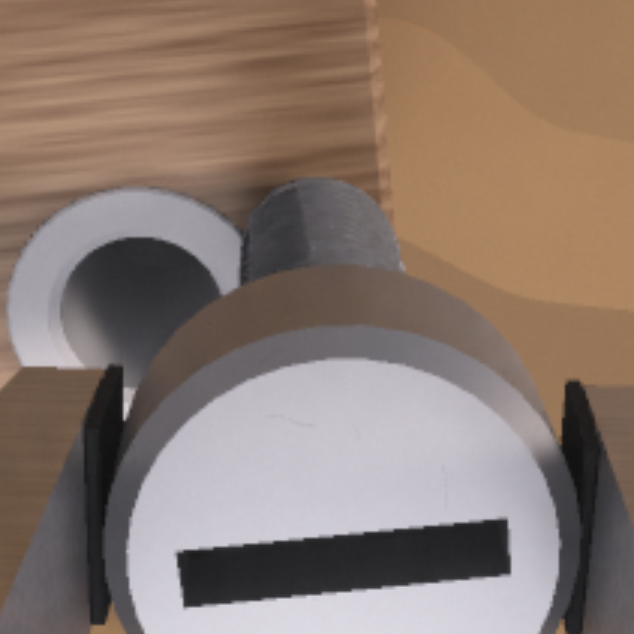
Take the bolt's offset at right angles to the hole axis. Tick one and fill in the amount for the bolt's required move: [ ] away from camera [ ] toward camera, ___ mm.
Away from camera, 10.1 mm
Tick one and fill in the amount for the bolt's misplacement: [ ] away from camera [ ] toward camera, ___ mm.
Toward camera, 10.1 mm
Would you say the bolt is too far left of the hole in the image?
No
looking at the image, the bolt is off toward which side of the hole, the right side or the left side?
the right side
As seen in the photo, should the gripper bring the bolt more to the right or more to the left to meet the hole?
It should bring it more to the left.
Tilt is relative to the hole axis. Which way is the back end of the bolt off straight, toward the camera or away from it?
Toward the camera, by 3°.
